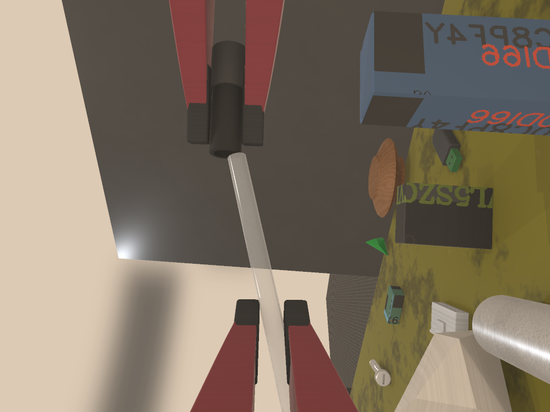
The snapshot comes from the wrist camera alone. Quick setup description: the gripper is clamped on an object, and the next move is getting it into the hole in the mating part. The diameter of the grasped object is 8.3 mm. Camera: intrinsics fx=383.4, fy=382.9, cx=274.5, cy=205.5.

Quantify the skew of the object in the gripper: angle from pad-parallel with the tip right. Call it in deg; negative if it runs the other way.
-14
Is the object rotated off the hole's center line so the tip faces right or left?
Left
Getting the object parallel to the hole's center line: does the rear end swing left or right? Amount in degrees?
Left, 14°
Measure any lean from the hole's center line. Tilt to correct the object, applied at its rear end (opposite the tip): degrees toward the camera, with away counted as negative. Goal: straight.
-6°
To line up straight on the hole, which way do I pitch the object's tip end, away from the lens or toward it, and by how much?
Toward the lens, 6°
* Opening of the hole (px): (225, 154)
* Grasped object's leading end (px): (236, 156)
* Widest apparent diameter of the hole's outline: 24 px
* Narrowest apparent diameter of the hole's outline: 7 px
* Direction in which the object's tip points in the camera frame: [-0.23, -0.94, 0.25]
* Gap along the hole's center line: 1.2 mm
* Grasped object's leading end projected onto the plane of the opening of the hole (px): (236, 154)
